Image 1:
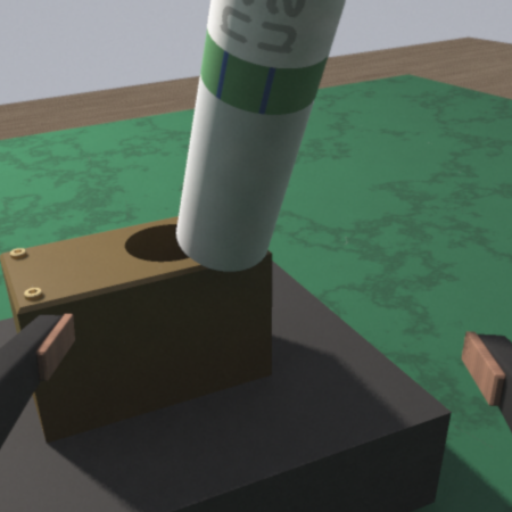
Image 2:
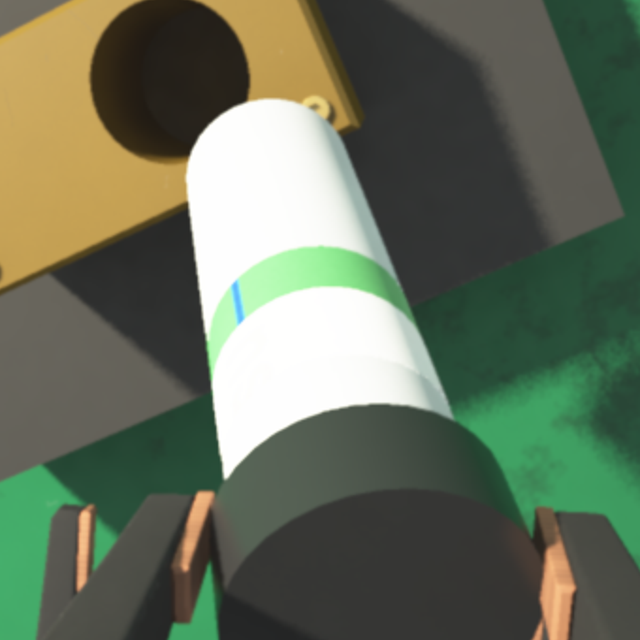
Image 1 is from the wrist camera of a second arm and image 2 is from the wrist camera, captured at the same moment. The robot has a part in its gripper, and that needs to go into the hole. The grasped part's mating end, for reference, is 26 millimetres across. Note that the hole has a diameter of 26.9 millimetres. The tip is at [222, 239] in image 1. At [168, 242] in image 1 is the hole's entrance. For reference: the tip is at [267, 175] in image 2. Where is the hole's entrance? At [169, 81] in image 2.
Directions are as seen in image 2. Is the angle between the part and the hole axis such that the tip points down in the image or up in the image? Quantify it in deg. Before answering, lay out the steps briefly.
Tip at [267, 175]
50 mm back along its center line: [309, 337]
If it were straight, that would be at [228, 211]
The difference has a component of 129.5 px down in the image
At about 7.97 px/mm, that's 129.5 / 7.97 = 16.2 mm
Its tail end leans asin(16.2 / 50) = 19° that way, so its tip points up in the image
Answer: up, 19°
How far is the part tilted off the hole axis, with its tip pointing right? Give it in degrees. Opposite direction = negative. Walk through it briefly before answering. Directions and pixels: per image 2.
Tip at [267, 175]
50 mm back along its center line: [309, 337]
If it were straight, that would be at [228, 211]
The difference has a component of 79.2 px right
At about 7.99 px/mm, that's 79.2 / 7.99 = 9.9 mm
Its tail end leans asin(9.9 / 50) = 11° that way, so its tip points left
Answer: -11
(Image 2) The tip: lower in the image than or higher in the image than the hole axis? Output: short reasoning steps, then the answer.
Tip at [267, 175], hole at [169, 81]
Gap along the axis ≈ 7.2 mm
Pushed straight in, it lands at [271, 172]
Its miss has a component of 90.0 px down in the image
Scale that way ≈ 6.22 px/mm
Offset = 90.0 / 6.22 = 14.5 mm
Answer: lower
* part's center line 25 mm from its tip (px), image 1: [238, 168]
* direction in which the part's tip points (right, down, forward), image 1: [-0.12, 0.65, 0.75]
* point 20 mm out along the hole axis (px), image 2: [146, 83]
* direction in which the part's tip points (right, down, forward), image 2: [-0.08, -0.58, 0.81]
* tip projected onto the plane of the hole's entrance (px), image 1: [223, 262]
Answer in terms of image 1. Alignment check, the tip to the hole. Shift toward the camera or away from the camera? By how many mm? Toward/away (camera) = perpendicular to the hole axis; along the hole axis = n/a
away, 15.8 mm
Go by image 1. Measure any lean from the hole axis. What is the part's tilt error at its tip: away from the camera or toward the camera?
The tip is off by 20° away from the camera.
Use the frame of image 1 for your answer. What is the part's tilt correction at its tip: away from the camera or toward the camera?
The tip needs 20° toward the camera.
